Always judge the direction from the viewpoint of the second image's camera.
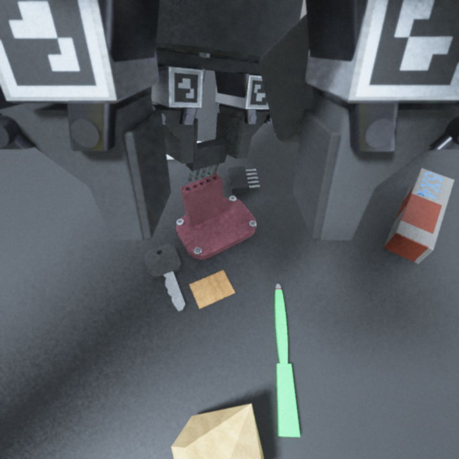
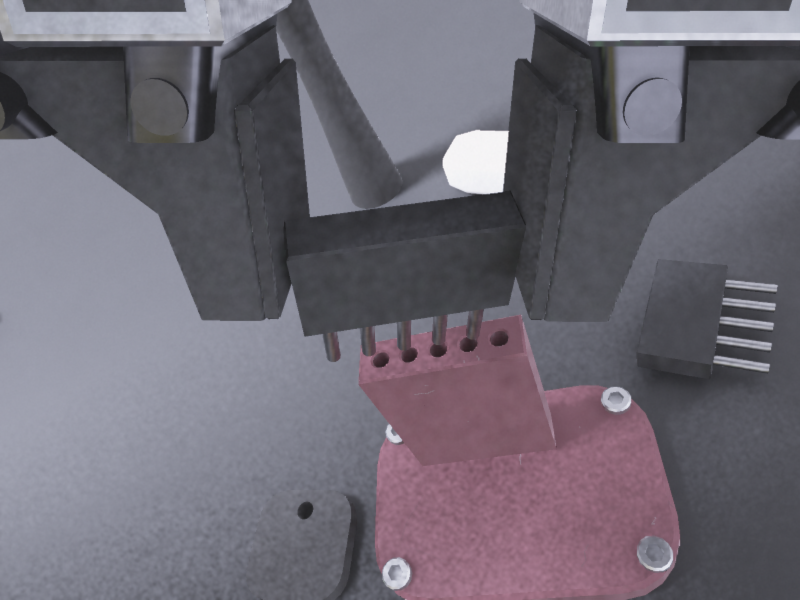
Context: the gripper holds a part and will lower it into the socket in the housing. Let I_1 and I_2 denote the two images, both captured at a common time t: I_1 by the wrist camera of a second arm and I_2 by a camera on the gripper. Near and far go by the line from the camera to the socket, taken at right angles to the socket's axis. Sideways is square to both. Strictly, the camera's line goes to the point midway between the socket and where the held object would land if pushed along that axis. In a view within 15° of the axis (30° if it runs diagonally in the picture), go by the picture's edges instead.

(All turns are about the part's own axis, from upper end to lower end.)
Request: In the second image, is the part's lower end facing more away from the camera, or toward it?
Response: Away

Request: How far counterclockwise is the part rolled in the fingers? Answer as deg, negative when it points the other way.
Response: 11
